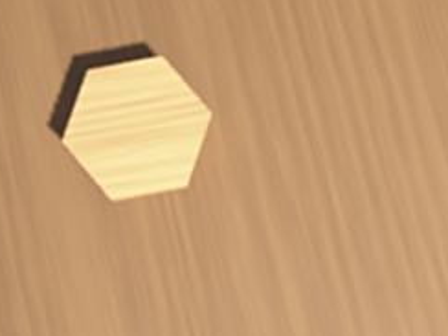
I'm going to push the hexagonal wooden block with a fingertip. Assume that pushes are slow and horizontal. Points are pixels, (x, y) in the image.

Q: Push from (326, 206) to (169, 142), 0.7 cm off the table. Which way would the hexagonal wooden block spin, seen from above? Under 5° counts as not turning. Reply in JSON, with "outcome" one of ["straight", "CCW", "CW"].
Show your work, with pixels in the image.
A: In the image, it goes mostly left.
The center of mass is at (137, 129).
The push's line passes through the center of mass.
Pushing left, through the center of mass, slides it with almost no turn.
Answer: {"outcome": "straight"}
